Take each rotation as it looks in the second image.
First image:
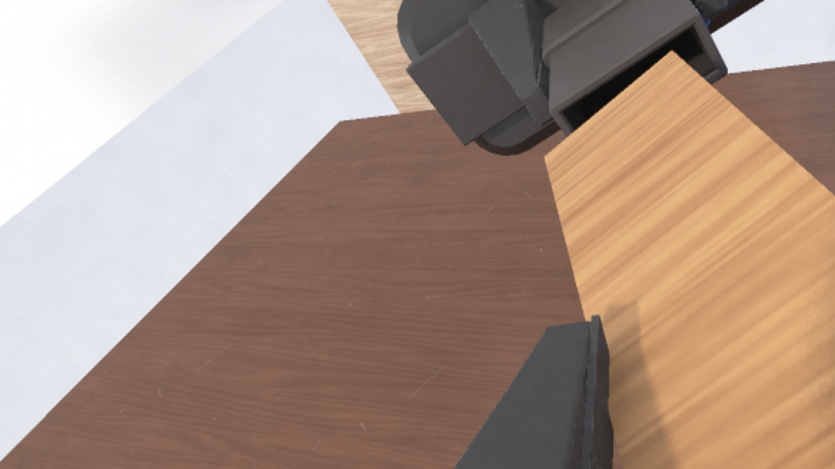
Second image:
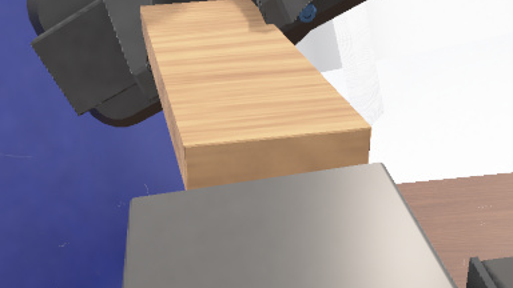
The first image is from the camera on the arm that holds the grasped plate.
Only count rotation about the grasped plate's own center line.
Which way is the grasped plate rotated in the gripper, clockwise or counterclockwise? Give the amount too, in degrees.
Clockwise, 26 deg
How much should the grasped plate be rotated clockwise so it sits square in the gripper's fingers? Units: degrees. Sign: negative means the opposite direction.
-26
